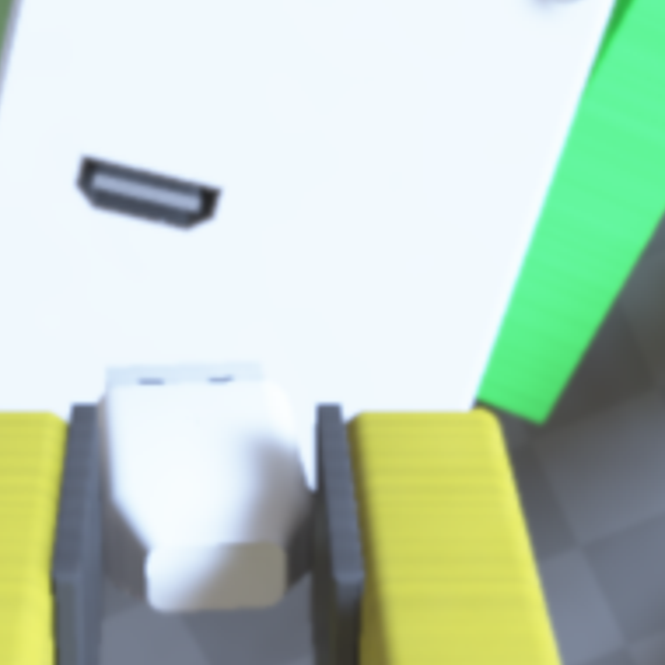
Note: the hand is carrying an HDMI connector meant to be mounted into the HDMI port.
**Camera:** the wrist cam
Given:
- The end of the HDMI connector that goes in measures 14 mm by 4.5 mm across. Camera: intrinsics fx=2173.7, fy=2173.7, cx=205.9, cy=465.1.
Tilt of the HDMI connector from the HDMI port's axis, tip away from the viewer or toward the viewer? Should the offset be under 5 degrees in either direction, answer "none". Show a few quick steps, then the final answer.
Tip at (182, 384)
30 mm back along its center line: (211, 548)
If it were straight, that would be at (178, 555)
The difference has a component of 6.7 px toward the viewer
At about 11.08 px/mm, that's 6.7 / 11.08 = 0.6 mm
Its back end leans asin(0.6 / 30) = 1° that way, so its tip points away from the viewer
So: none
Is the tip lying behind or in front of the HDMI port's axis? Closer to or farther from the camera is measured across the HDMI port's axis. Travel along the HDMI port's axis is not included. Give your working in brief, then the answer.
Tip at (182, 384), HDMI port at (146, 195)
Gap along the axis ≈ 37.7 mm
Pushed straight in, it lands at (185, 226)
Its miss has a component of 28.5 px away from the viewer
Scale that way ≈ 8.93 px/mm
Offset = 28.5 / 8.93 = 3.2 mm
So: Behind
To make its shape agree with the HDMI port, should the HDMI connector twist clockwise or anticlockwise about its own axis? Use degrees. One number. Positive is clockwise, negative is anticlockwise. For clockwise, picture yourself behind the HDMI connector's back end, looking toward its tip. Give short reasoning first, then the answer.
Across its tip, its midline runs from (104, 387) to (259, 381)
Matched to the HDMI port, that would run from (106, 369) to (257, 399)
So it's rolled about 14° anticlockwise
So: 14
